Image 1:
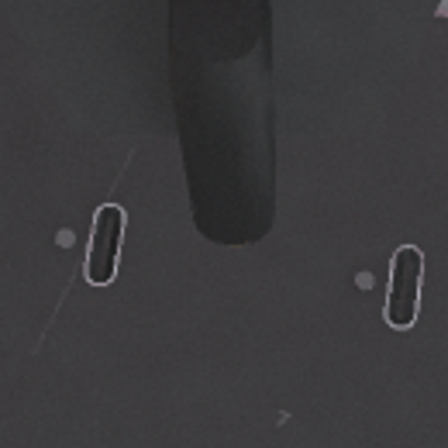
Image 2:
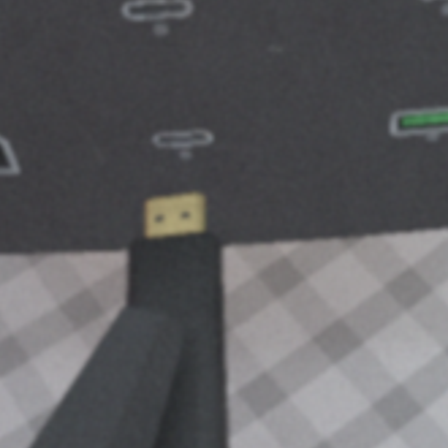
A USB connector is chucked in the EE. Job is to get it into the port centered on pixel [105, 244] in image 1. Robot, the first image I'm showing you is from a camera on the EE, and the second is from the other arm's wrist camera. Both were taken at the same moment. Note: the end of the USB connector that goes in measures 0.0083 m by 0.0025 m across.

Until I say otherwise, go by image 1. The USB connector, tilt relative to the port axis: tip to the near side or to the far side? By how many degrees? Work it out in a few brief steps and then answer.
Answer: Tip at [237, 204]
30 mm back along its center line: [224, 70]
If it were straight, that would be at [224, 70]
The difference has a component of 0.0 px to the far side
At about 12.39 px/mm, that's 0.0 / 12.39 = 0.0 mm
Its tail end leans asin(0.0 / 30) = 0° that way
Answer: 0 deg

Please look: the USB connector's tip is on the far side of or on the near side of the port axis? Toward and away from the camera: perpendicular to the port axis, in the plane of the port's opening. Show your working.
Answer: Image 1: tip at [237, 204], port at [105, 244]
Image 2: tip at [175, 200], port at [182, 138]
Let g be the gap along the axis, d the offset away from image 1's camera, and s the offset to the right in image 1
s ≈ 13.5 mm
In image 1 it looks -0.5 mm out along the axis: 0.33 g + 0.94 d - 0.11 s = -0.5
In image 2 it looks 8.4 mm out along the axis: 0.83 g + 0.26 d - 0.49 s = 8.4
Solving: g = 20.0 mm, d = -6.0 mm
Answer: near side

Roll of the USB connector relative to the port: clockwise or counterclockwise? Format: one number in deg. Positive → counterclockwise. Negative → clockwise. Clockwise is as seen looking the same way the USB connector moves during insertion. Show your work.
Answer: Across its tip, its midline runs from [223, 204] to [250, 204]
Matched to the port, that would run from [224, 202] to [250, 206]
So it's rolled about 9° counterclockwise
Answer: +9

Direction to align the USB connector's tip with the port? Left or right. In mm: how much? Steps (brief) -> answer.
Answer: Tip at [237, 204], port at [105, 244]
Gap along the axis ≈ 20.1 mm
Pushed straight in, it lands at [243, 269]
Its miss has a component of 129.6 px right
Scale that way ≈ 9.57 px/mm
Offset = 129.6 / 9.57 = 13.5 mm
Answer: 13.5 mm left
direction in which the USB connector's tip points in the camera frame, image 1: [0.01, 0.23, 0.97]
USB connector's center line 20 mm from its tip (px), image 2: [175, 334]
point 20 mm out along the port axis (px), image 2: [183, 250]
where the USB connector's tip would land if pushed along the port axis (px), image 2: [175, 82]
